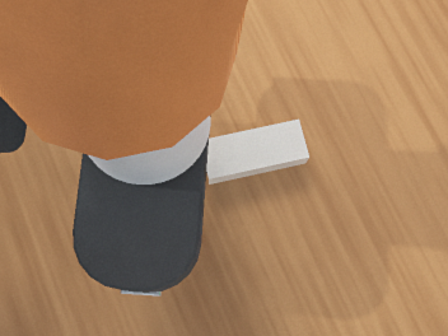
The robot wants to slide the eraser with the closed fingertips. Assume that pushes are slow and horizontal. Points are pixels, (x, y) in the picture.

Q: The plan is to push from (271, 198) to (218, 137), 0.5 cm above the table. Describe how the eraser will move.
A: It slides, and turns clockwise by about 35° (seen from above).
